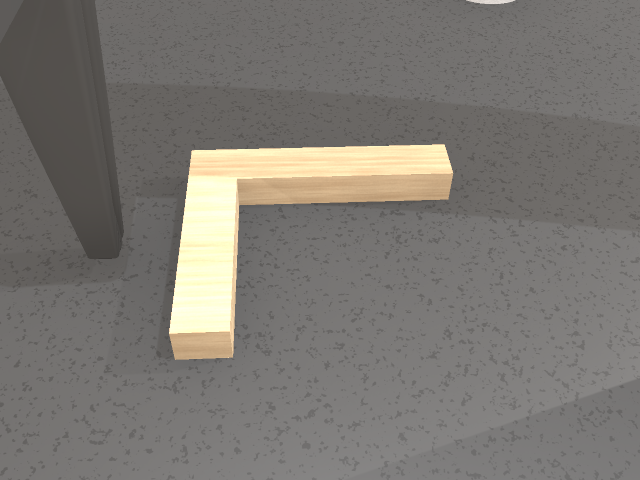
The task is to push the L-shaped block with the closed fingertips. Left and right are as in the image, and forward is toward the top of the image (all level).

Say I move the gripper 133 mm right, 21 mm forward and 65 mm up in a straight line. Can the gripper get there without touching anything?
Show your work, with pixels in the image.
Path of the gripper's tip: [107, 247] to [472, 73]
Height above the table: 6 mm to 71 mm
Nothing is in the way.
Answer: Yes
